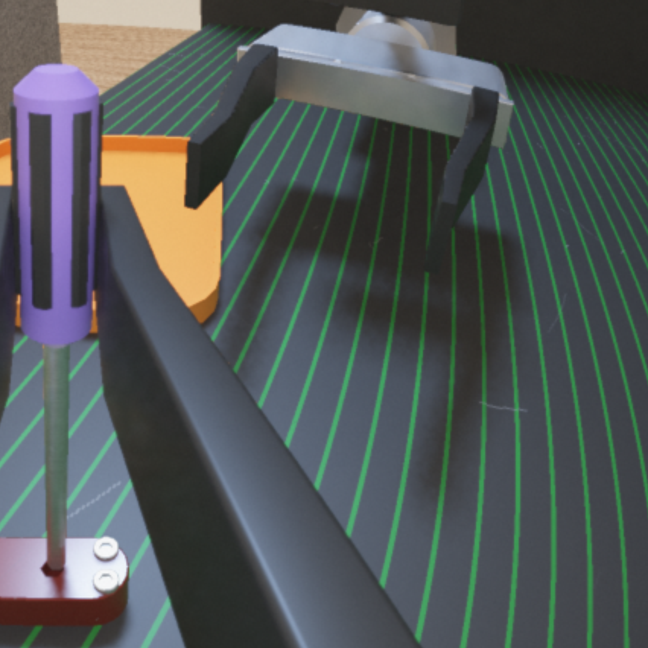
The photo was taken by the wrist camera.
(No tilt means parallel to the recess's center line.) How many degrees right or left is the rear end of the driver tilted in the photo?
5° right.

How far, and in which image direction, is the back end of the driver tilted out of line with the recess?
5° to the right

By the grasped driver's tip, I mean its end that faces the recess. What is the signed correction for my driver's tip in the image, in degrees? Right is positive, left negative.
5°

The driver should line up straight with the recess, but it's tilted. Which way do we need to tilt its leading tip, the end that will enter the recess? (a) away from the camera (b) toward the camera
a

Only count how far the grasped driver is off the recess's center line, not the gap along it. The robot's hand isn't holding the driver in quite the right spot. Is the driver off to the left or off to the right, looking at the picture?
It's off to the right.

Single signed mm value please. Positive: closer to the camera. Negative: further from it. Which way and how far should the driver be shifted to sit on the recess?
1.2

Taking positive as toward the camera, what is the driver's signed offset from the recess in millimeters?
-1.2 mm

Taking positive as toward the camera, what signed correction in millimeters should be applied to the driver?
+1.2 mm
